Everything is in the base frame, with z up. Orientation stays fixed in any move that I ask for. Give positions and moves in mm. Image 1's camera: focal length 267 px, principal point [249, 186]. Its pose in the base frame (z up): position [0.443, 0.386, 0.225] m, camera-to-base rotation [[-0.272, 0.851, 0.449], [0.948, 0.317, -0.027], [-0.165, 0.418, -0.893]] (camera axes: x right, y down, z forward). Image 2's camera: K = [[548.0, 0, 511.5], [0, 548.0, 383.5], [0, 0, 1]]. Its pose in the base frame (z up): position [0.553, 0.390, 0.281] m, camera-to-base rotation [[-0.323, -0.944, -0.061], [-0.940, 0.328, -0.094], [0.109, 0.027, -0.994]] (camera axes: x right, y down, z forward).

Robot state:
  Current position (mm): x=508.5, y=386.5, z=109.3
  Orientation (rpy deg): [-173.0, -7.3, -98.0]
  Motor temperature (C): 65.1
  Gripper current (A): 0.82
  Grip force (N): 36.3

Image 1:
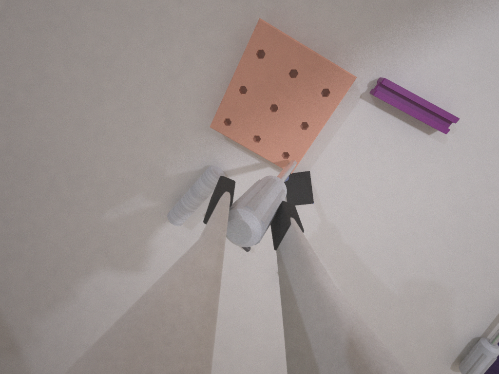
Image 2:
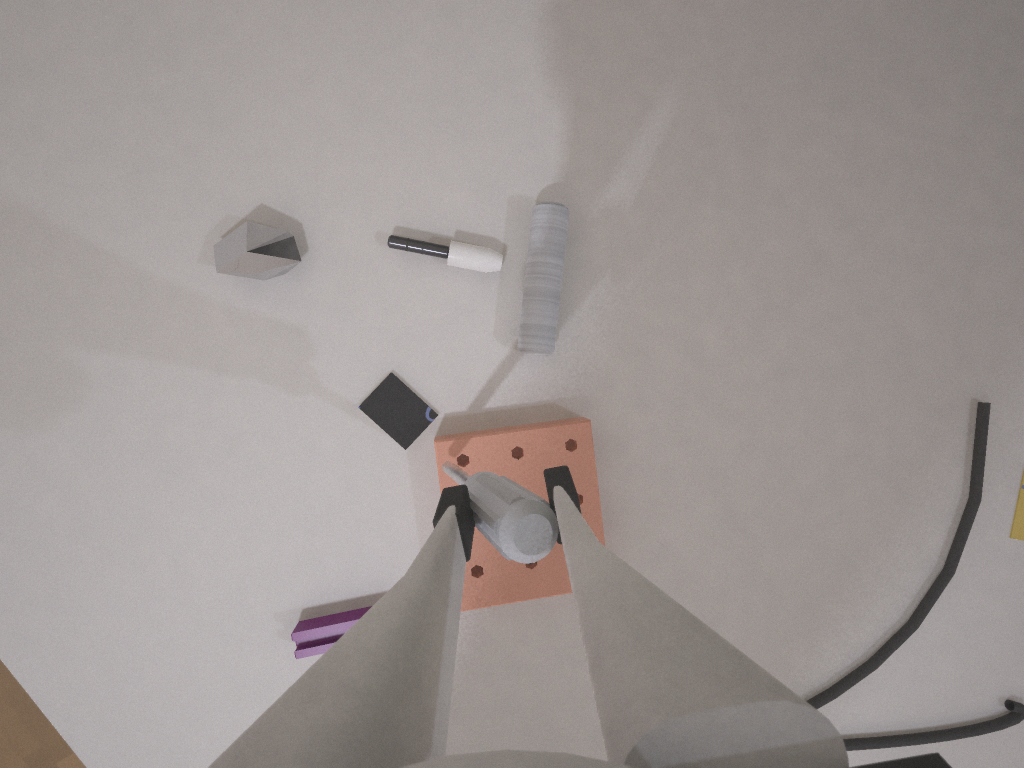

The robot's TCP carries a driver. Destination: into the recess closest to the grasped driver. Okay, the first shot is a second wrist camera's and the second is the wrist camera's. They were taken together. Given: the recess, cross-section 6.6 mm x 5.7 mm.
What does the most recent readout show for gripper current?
0.82 A
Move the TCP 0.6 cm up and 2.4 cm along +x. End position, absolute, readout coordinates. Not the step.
x=532.5, y=386.5, z=115.3
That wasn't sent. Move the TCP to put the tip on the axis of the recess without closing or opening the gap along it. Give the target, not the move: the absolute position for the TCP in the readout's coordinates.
x=507.4, y=379.2, z=109.3
